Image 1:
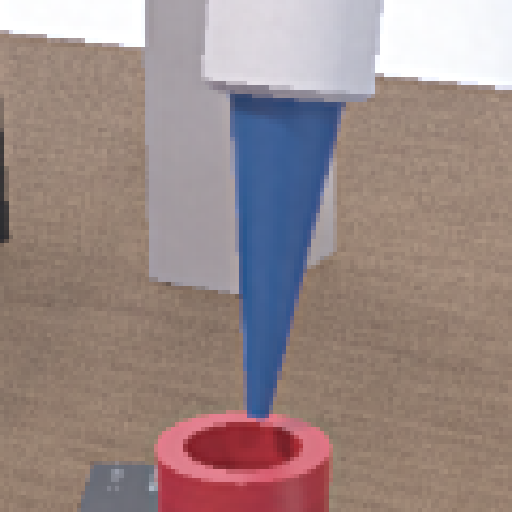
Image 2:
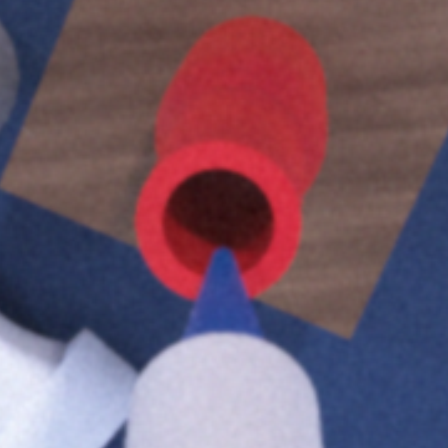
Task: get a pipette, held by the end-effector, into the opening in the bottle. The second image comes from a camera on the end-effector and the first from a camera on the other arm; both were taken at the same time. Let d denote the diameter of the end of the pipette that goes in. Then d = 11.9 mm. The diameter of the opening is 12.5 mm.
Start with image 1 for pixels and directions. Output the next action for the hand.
Tilt the pipette's back end 5° to the left and 12° toward the viewer, pivoting on its tip. Move the pipette 1.6 mm to the left and 3.0 mm toward the viewer. Then slide it straight in.
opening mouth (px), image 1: (242, 446)
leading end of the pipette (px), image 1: (258, 417)
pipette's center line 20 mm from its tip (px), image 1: (275, 227)
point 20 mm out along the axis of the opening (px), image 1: (241, 263)
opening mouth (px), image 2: (218, 224)
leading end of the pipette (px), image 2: (223, 258)
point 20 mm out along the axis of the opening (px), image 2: (207, 265)
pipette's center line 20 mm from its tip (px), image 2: (223, 343)
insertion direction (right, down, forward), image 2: [-0.01, -0.28, 0.96]
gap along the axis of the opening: 2.0 mm
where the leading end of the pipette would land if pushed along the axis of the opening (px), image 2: (223, 253)
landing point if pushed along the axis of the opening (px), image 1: (258, 434)
